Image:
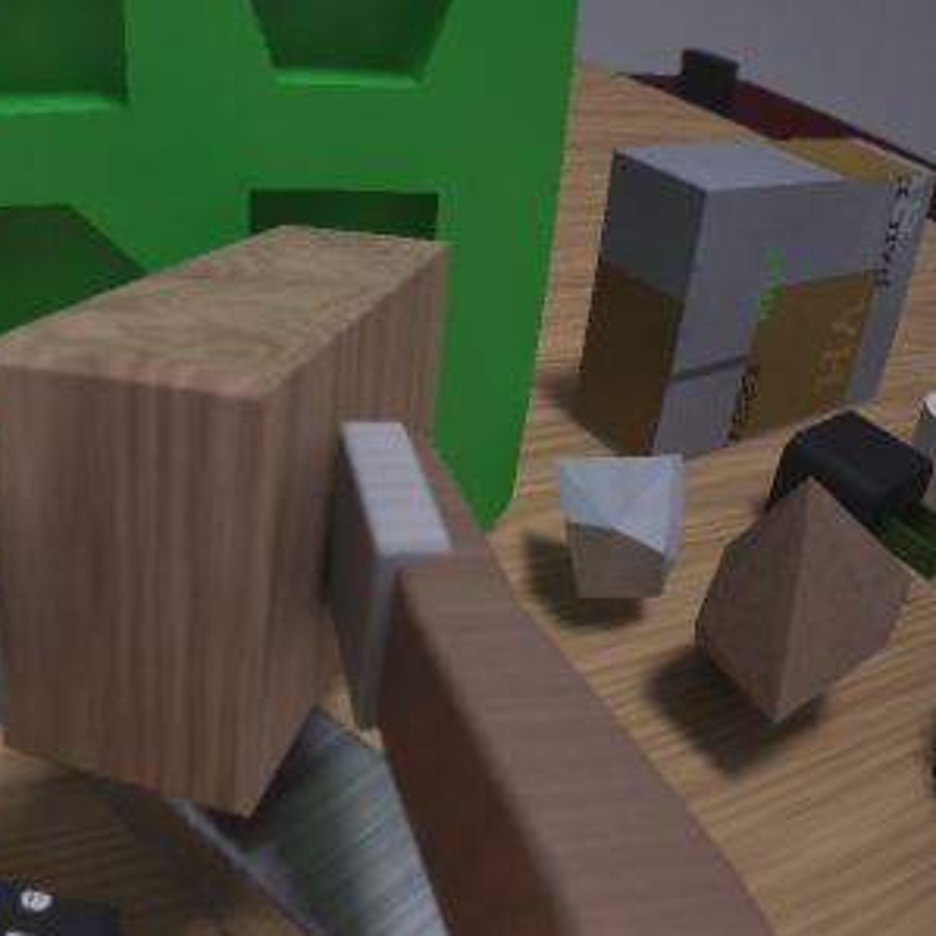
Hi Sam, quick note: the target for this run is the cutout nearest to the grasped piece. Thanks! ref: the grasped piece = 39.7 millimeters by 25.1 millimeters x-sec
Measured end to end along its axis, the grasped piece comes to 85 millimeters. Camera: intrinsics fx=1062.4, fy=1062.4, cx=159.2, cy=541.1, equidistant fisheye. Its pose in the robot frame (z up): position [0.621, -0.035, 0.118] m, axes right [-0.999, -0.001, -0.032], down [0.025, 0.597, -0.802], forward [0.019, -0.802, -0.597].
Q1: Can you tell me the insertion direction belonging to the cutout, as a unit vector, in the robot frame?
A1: [-0.05, -1.00, 0.00]
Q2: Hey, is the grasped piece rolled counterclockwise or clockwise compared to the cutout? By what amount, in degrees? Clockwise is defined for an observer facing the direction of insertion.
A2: 0°
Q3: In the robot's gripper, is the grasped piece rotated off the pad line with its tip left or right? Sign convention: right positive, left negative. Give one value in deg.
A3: 24
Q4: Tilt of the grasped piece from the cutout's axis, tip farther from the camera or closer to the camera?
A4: Farther
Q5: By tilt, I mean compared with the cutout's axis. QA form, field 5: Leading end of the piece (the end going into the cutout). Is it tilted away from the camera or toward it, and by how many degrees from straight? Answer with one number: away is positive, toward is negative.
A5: 18°
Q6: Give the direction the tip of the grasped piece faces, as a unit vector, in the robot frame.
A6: [-0.39, -0.90, -0.21]
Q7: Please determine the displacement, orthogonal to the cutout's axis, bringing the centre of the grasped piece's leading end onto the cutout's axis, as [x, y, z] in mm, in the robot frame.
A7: [1.5, -0.1, -0.4]
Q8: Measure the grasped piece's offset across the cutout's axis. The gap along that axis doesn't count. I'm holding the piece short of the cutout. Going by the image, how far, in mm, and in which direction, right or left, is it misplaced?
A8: 1.5 mm, right
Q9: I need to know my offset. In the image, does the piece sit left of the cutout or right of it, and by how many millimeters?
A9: Right of it, 1.5 mm
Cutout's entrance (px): (338, 318)
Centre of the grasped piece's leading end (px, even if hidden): (358, 361)
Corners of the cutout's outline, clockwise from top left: (248, 188), (439, 193), (415, 434), (246, 432)
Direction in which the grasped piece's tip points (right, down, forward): [0.40, -0.38, 0.83]
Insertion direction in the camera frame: [0.05, -0.60, 0.80]
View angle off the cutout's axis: 25°
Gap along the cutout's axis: 16.5 mm
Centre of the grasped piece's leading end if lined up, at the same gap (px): (348, 363)
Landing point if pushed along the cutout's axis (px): (347, 316)
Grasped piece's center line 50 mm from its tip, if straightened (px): (403, 563)
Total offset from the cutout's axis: 1.5 mm
